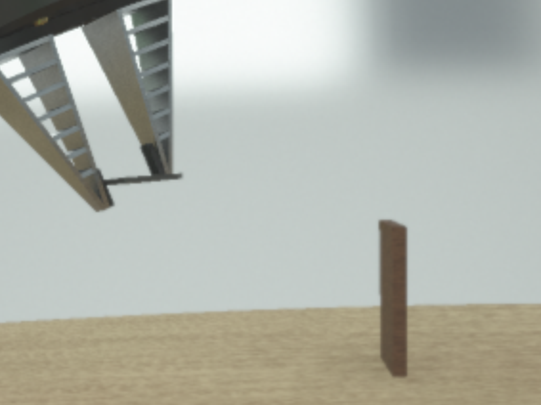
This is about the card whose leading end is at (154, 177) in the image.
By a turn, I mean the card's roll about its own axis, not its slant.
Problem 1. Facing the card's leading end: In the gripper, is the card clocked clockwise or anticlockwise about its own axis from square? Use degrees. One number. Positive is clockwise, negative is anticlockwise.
20

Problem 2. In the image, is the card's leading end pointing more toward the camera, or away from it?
Toward
